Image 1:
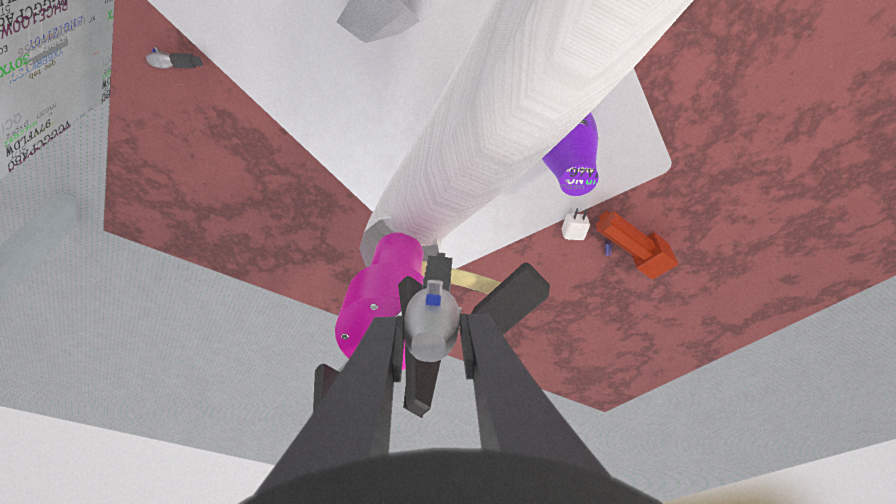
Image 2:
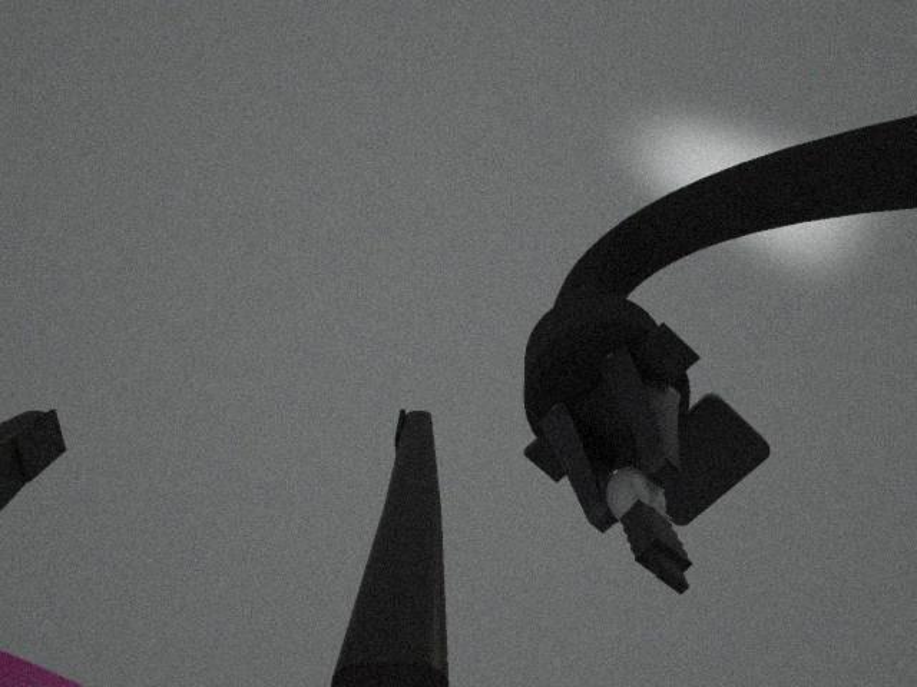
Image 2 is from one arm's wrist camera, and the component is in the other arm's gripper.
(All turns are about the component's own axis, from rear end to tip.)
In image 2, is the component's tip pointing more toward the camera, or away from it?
toward
